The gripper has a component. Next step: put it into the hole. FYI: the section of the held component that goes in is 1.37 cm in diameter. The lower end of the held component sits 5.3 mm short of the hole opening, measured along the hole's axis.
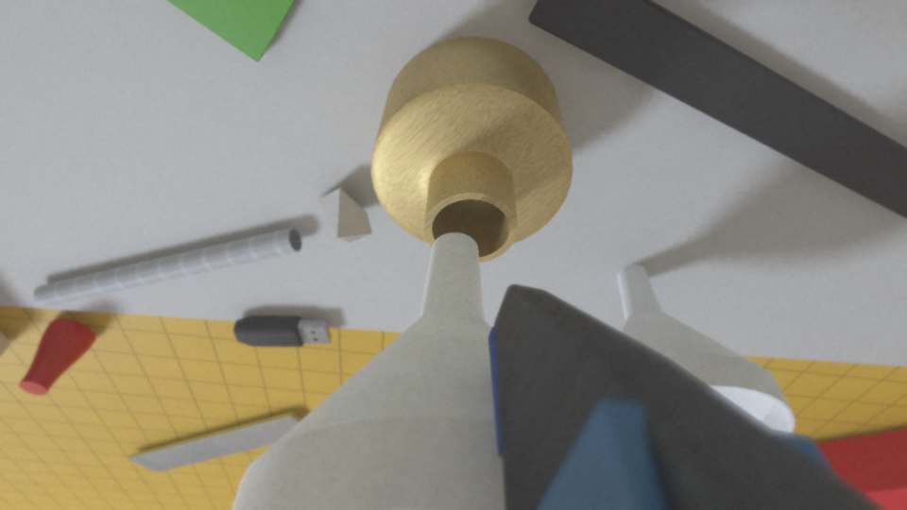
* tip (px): (455, 249)
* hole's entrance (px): (470, 230)
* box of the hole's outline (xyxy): [432, 199, 509, 258]
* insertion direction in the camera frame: [0.03, -0.69, 0.72]
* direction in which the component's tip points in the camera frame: [0.03, -0.69, 0.72]
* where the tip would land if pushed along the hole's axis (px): (455, 235)

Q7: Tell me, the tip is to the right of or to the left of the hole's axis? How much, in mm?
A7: 3.6 mm left

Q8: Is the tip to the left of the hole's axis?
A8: yes

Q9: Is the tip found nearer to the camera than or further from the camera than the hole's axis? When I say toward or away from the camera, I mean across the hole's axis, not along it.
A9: further

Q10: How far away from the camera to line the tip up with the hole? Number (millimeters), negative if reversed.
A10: -1.6
